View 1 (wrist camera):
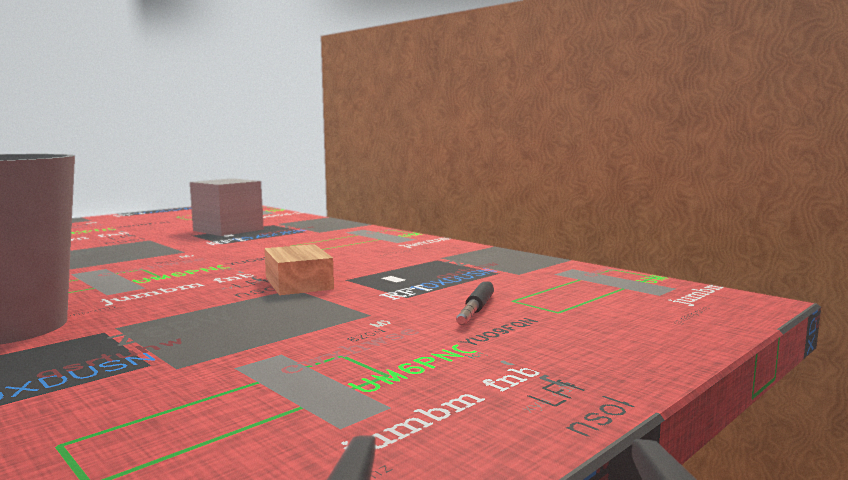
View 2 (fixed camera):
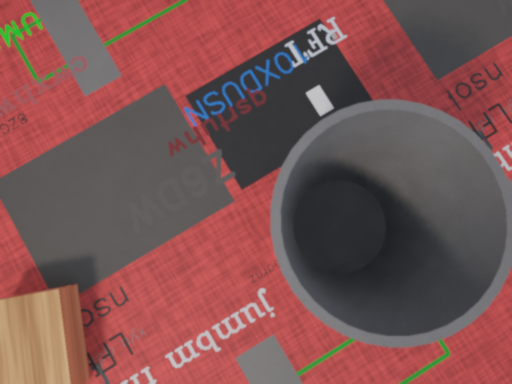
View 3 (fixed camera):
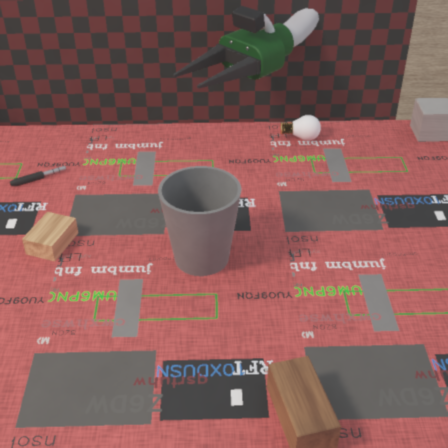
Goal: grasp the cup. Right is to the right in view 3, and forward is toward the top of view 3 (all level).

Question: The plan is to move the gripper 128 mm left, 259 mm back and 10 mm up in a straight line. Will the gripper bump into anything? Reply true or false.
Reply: false
